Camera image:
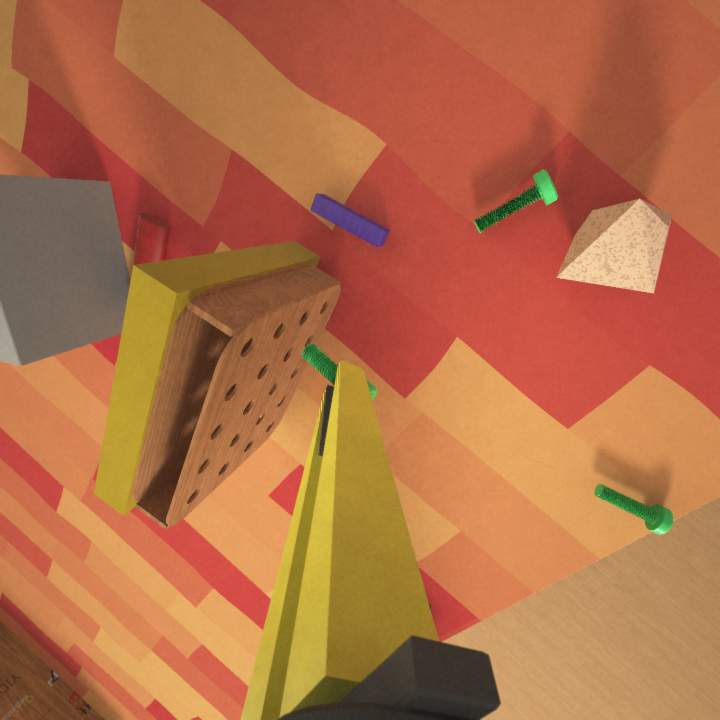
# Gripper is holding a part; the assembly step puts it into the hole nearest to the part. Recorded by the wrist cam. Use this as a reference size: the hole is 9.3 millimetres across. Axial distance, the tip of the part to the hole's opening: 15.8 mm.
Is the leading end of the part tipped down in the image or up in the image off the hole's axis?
up
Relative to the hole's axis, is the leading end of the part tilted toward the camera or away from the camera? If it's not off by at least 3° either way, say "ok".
away
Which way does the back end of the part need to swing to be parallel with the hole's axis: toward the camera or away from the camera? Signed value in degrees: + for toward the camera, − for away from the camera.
-13.8
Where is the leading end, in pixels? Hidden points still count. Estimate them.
(307, 349)
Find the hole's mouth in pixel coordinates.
(279, 330)
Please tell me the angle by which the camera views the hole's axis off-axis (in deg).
71.1°
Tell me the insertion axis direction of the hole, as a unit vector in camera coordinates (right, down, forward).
[-0.84, -0.53, 0.12]
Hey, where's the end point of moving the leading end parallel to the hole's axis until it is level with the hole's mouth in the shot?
(279, 331)
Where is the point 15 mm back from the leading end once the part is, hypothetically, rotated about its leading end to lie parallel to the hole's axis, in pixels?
(335, 367)
